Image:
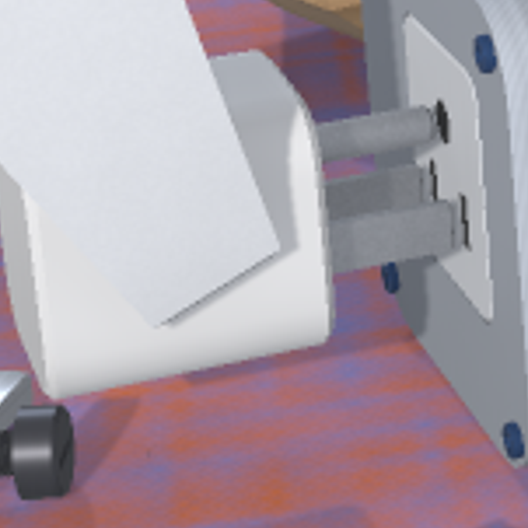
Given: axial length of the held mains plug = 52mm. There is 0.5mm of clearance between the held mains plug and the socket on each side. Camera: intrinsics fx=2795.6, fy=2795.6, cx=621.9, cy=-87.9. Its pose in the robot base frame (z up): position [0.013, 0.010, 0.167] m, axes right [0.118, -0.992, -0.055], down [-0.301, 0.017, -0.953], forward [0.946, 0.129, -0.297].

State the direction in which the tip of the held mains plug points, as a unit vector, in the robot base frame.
[0.47, -0.89, 0.00]

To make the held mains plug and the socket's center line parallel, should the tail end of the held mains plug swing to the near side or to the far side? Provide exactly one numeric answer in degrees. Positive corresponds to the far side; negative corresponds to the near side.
0

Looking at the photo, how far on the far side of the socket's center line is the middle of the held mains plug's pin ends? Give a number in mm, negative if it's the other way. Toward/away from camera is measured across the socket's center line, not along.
-0.4

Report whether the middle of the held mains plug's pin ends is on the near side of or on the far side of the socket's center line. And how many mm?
near side, 0.4 mm

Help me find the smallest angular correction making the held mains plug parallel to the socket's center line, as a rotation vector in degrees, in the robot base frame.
[0, 0, 0]

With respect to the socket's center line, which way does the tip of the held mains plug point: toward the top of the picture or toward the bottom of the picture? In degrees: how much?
0°

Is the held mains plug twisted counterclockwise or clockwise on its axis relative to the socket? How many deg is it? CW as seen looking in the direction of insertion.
0°

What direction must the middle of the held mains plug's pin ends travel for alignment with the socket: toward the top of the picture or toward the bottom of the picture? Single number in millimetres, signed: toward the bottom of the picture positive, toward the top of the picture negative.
+0.1
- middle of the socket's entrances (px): (446, 165)
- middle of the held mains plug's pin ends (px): (434, 167)
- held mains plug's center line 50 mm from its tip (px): (31, 244)
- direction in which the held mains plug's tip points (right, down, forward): [0.93, -0.15, 0.33]
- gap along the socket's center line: 1.7 mm
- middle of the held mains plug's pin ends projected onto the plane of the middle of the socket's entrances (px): (447, 164)
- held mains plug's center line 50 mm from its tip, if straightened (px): (31, 245)
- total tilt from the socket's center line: 0°
